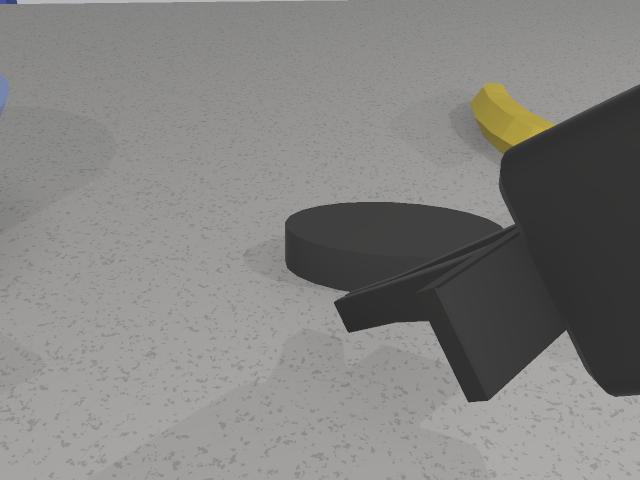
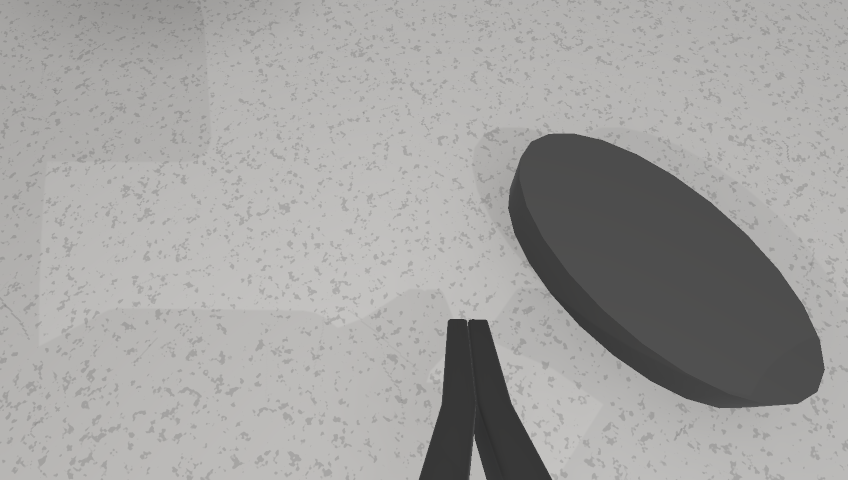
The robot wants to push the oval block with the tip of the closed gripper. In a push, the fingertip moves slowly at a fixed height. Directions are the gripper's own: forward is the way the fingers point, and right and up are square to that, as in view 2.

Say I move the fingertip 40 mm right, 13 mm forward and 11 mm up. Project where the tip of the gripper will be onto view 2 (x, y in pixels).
(617, 276)

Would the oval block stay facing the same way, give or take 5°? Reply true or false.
true

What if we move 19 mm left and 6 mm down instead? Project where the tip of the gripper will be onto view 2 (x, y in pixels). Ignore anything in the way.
(389, 354)
